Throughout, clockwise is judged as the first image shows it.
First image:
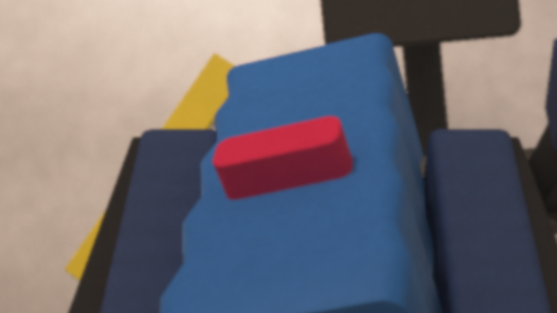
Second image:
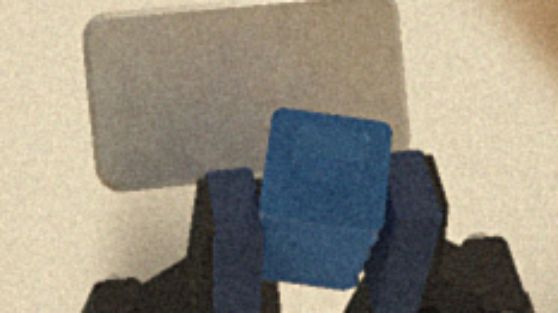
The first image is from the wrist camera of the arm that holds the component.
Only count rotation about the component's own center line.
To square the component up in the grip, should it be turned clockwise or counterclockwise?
clockwise
